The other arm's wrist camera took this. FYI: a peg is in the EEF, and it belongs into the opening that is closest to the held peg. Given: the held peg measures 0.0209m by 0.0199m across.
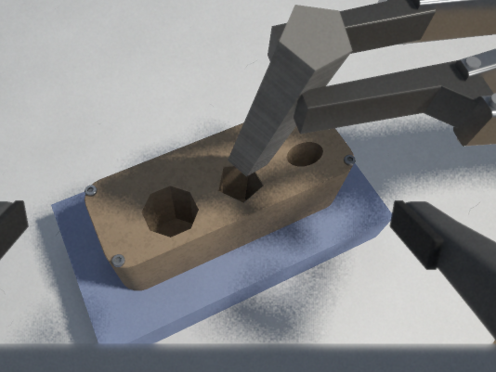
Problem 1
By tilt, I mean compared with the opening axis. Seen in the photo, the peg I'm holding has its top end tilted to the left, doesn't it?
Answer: No
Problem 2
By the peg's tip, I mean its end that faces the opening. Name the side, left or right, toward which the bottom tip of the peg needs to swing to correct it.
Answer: right
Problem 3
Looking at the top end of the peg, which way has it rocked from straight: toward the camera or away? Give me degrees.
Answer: Toward the camera, 13°
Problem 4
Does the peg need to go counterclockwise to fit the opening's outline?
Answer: Yes
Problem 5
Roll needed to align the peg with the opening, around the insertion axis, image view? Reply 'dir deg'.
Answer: ccw 11
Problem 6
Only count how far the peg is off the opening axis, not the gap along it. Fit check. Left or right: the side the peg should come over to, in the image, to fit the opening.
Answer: Left
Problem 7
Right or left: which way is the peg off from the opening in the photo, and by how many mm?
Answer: Right, 2.7 mm
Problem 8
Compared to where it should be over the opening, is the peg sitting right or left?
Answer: right
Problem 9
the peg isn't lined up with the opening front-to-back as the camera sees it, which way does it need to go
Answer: forward, toward the camera
